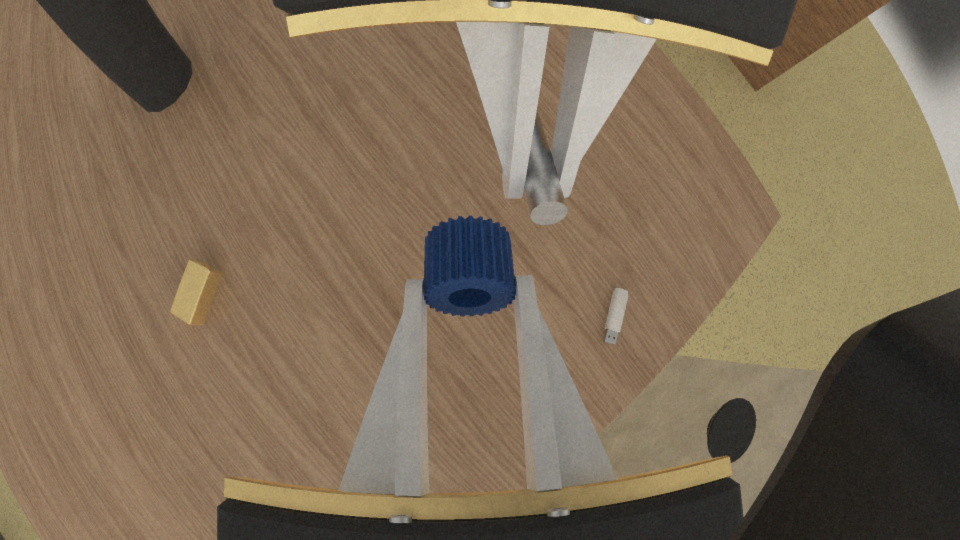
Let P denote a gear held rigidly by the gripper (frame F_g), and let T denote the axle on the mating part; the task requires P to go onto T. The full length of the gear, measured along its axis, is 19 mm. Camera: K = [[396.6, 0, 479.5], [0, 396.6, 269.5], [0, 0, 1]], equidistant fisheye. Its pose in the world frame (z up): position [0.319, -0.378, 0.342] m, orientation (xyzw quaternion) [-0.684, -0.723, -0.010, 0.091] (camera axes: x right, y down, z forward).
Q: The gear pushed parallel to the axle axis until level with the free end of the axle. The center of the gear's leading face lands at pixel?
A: [467, 239]
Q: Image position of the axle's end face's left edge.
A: [530, 216]
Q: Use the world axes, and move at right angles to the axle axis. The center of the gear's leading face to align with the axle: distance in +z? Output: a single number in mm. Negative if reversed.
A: 12
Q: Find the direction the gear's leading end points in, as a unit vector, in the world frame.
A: [-0.92, -0.03, -0.40]
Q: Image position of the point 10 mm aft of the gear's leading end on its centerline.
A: [468, 270]
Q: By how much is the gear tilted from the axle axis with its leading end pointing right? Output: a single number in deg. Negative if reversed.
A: 3
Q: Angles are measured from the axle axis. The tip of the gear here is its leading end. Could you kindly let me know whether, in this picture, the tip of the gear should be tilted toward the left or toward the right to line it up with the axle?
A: The tip should be tilted toward the left.
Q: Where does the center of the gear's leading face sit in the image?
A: [467, 241]
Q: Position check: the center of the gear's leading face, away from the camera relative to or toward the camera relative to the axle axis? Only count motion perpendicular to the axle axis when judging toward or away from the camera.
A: away
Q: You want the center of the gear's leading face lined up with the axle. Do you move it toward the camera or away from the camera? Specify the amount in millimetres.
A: 7 mm toward
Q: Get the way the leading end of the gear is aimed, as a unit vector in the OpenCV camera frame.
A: [-0.05, -0.87, 0.50]
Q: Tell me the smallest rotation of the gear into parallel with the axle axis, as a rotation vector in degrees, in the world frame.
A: [-1, 0, 2]
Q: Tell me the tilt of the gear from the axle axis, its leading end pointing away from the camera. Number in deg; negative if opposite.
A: 0
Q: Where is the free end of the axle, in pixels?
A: [548, 213]
